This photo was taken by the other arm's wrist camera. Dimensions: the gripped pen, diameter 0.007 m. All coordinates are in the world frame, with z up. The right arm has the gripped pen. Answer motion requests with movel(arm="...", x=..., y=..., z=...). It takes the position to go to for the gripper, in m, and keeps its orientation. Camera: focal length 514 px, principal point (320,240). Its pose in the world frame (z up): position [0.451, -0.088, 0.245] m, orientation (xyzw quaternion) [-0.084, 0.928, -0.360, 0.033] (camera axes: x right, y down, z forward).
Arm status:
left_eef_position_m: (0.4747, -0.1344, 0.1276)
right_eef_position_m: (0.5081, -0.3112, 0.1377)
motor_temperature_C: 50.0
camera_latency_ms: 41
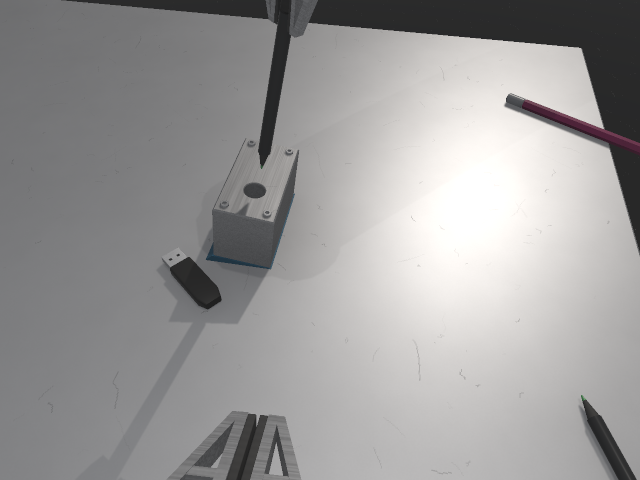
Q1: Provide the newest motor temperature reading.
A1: 50.0 C
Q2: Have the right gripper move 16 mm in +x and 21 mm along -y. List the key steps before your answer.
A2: Now at (0.5081, -0.3112, 0.1377)
Move by (0.0160, -0.0210, 0.0000)
x: 0.5081 + 0.0160 = 0.5241
y: -0.3112 - 0.0210 = -0.3322
z: 0.1377 + 0.0000 = 0.1377
Answer: movel(arm="right", x=0.5241, y=-0.3322, z=0.1377)
